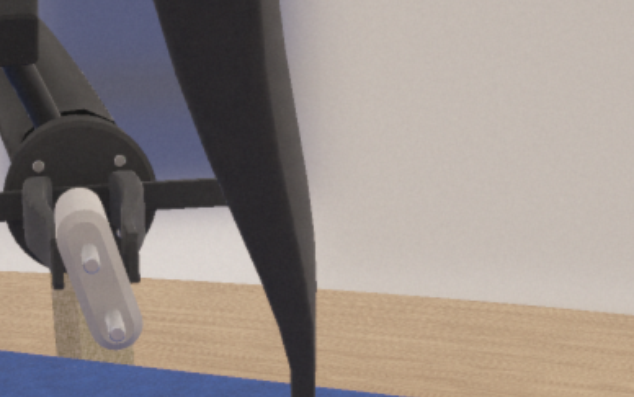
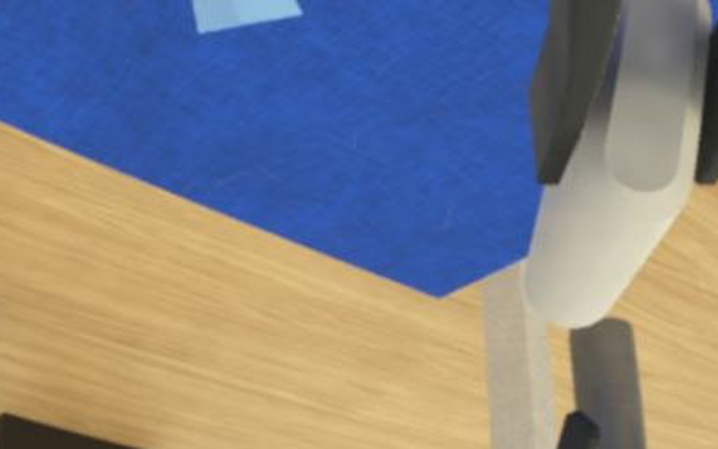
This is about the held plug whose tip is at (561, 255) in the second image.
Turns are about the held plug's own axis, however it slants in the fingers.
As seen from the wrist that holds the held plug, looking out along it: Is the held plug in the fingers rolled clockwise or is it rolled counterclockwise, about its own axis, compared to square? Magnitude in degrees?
clockwise, 16°

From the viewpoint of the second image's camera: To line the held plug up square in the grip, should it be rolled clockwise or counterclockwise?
counterclockwise
